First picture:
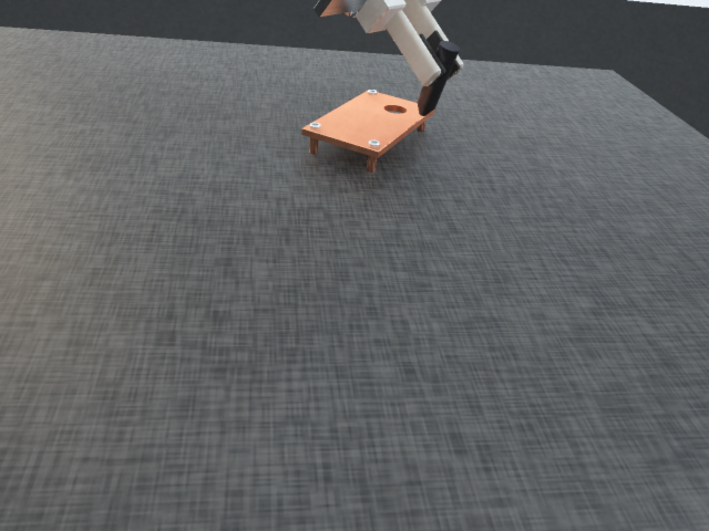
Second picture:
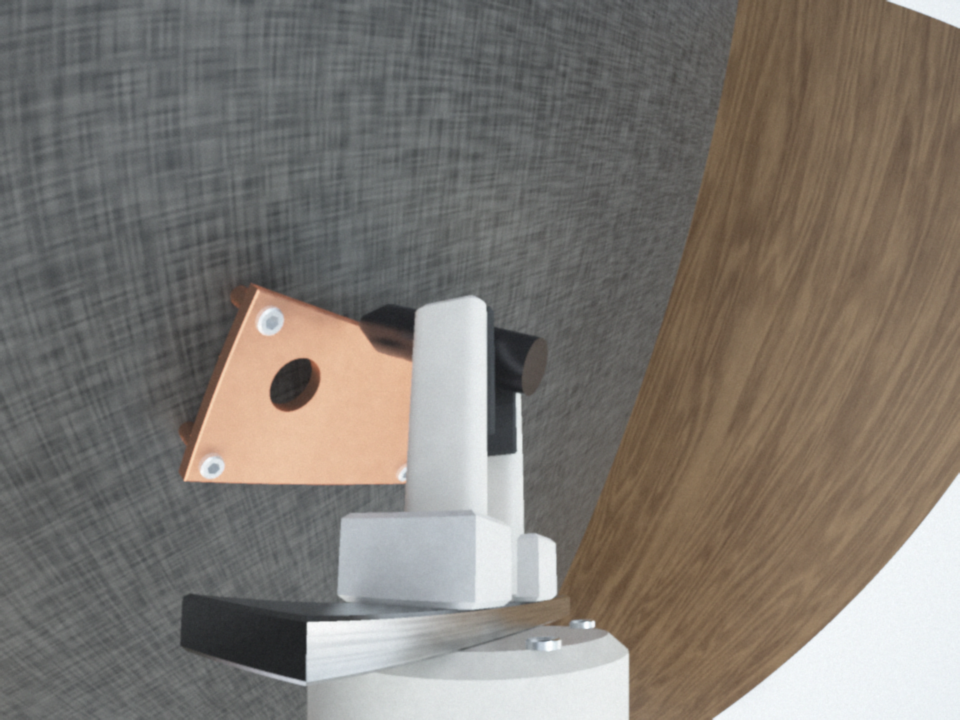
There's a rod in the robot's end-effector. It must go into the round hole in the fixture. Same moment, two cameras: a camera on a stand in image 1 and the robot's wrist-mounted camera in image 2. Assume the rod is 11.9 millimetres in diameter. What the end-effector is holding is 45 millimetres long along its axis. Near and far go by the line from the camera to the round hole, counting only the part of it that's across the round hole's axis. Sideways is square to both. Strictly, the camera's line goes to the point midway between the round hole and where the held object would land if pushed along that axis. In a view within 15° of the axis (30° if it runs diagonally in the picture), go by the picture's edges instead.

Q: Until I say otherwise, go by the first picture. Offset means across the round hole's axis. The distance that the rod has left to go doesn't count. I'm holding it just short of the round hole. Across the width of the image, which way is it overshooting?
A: To the right.
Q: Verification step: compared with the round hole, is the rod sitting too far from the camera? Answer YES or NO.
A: NO
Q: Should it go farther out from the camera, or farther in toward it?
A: Farther out from the camera, 14.6 mm.
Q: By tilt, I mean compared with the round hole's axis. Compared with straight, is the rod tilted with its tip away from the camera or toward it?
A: It's tilted with its tip away from the camera.
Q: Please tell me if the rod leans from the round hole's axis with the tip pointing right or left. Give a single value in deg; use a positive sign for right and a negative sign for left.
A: -11
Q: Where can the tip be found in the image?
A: (422, 114)
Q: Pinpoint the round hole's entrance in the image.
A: (395, 109)
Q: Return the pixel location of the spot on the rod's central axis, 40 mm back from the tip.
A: (446, 54)
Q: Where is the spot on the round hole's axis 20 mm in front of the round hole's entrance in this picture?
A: (399, 78)
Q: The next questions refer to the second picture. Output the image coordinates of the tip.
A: (365, 323)
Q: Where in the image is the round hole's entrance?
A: (295, 385)
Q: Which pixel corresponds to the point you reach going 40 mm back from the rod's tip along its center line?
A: (512, 361)
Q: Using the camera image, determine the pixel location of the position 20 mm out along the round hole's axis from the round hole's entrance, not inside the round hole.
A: (343, 427)
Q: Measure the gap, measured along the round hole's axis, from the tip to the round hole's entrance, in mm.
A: 4.5 mm
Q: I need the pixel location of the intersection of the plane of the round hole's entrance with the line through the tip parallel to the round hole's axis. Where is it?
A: (354, 316)
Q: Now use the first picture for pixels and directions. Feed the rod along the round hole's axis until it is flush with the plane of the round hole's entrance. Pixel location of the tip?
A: (421, 121)
